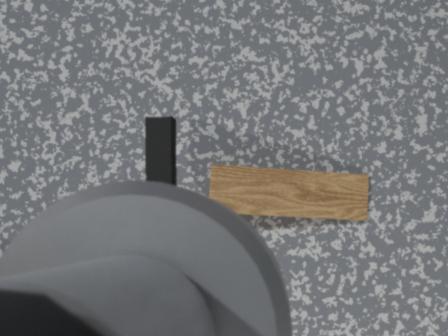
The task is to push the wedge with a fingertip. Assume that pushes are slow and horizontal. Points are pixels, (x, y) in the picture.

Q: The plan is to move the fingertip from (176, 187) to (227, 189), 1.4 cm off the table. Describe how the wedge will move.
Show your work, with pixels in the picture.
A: In the picture, it goes mostly right.
The center of mass is at (270, 192).
The push's line passes through the center of mass.
Pushing right, through the center of mass, slides it with almost no turn.
Answer: It slides along with almost no turn.
